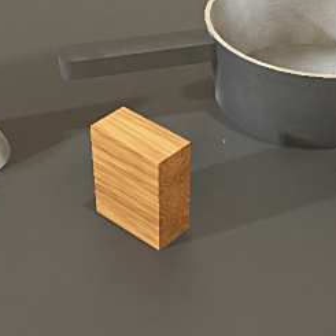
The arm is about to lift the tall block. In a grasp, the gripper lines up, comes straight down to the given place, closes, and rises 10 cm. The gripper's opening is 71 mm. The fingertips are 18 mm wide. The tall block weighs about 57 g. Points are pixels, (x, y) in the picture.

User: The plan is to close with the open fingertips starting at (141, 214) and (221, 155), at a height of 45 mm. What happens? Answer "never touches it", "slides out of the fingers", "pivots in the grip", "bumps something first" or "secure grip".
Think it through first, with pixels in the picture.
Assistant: Way in: clear.
The fingers overlap it by 21 mm from their tips.
Width at the pads: 26 mm
Once gripped, the pads press on it head-on.
Weight: about 57 g
Center of mass: (141, 178), 26 mm horizontally from the middle of where it's gripped
The pads can hold that.
Answer: secure grip
